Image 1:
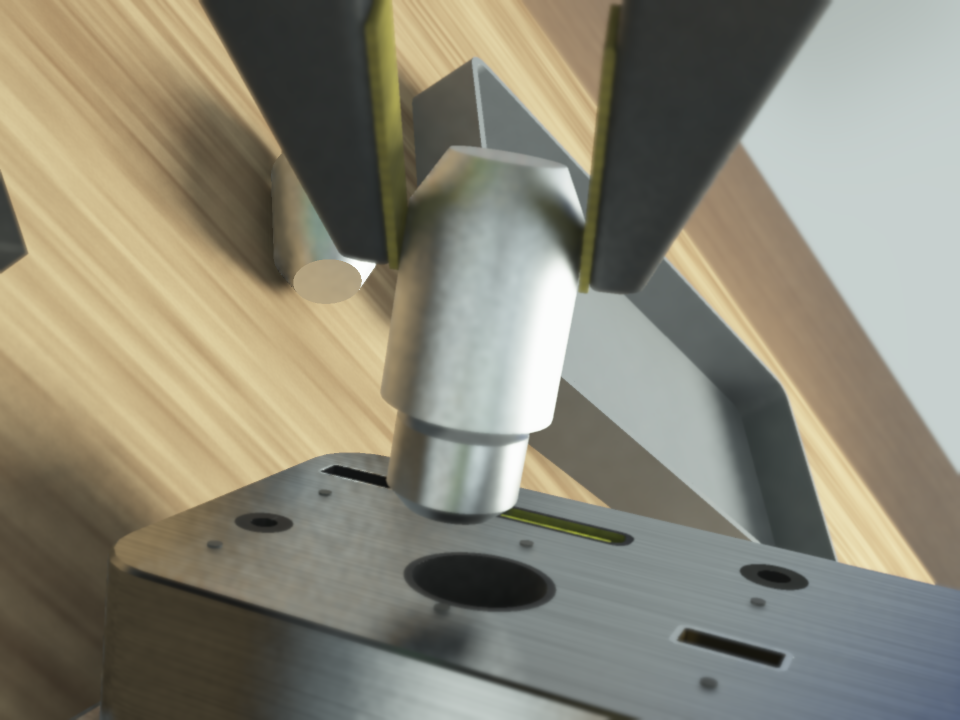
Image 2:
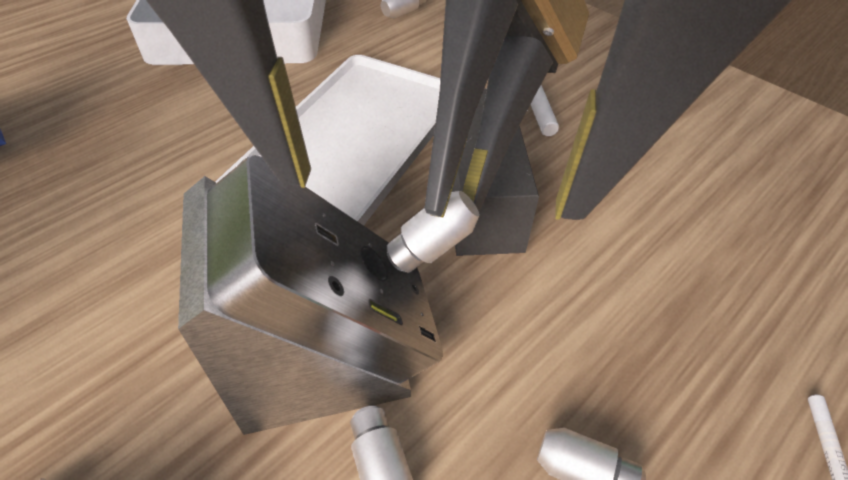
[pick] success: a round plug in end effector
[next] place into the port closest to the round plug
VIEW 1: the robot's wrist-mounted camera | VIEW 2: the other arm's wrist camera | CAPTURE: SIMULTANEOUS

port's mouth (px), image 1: [479, 580]
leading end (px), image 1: [448, 505]
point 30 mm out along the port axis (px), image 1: [506, 352]
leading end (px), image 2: [396, 260]
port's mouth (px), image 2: [374, 263]
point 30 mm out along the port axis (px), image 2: [424, 230]
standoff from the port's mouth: 8.5 mm
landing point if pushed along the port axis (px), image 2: [382, 269]
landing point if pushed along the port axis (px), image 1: [442, 567]
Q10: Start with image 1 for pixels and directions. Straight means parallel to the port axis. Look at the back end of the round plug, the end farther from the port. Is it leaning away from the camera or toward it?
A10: Toward it
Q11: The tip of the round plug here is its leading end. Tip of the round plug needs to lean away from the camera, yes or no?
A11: No
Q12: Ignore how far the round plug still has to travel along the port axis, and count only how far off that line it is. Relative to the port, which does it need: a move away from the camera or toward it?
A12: toward
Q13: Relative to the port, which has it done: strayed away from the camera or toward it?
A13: away
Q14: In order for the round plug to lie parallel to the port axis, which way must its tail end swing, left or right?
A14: left
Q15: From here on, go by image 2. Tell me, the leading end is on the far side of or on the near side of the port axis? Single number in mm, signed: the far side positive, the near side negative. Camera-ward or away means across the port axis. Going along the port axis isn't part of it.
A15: 3.8
